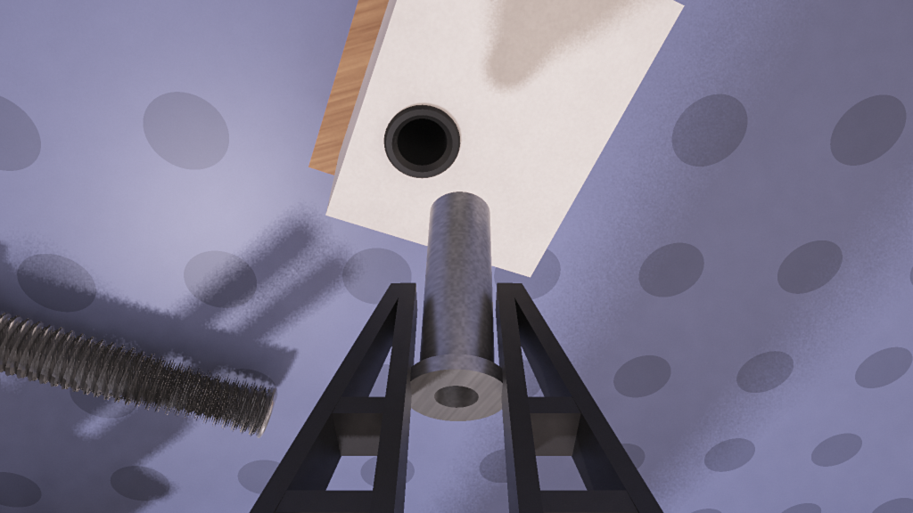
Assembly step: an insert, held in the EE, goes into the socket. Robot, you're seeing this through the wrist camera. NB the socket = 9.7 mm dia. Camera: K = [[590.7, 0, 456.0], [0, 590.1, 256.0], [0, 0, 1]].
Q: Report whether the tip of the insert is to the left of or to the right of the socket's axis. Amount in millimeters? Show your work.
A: Tip at (460, 214), socket at (422, 144)
Gap along the axis ≈ 26.4 mm
Pushed straight in, it lands at (448, 148)
Its miss has a component of 25.5 px right
Scale that way ≈ 5.18 px/mm
Offset = 25.5 / 5.18 = 4.9 mm
Answer: 4.9 mm right

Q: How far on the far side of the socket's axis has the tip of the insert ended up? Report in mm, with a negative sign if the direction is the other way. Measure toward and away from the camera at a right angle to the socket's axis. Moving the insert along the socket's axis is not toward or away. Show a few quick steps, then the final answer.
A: Tip at (460, 214), socket at (422, 144)
Gap along the axis ≈ 26.4 mm
Pushed straight in, it lands at (448, 148)
Its miss has a component of 7.1 px to the far side
Scale that way ≈ 4.87 px/mm
Offset = 7.1 / 4.87 = 1.5 mm
Answer: 1.5

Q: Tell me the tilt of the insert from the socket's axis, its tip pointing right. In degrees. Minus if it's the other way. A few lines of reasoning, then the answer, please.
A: Tip at (460, 214)
30 mm back along its center line: (456, 384)
If it were straight, that would be at (482, 341)
The difference has a component of 30.3 px left
At about 8.47 px/mm, that's 30.3 / 8.47 = 3.6 mm
Its back end leans asin(3.6 / 30) = 7° that way, so its tip points right
Answer: 7

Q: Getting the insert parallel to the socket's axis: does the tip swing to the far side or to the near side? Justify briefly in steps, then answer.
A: If it were straight, the insert would be seen about 29° from end-on
It's seen about 44° from end-on
Its back end leans 44 - 29 = 15° to the far side, so its tip points to the near side
Answer: Far side
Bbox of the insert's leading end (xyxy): [429, 191, 490, 235]
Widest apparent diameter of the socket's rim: 50 px
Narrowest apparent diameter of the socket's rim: 47 px
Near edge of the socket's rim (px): (419, 120)
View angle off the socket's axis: 22°
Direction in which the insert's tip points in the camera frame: [0.02, -0.74, 0.67]
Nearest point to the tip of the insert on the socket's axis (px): (427, 209)
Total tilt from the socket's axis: 16°
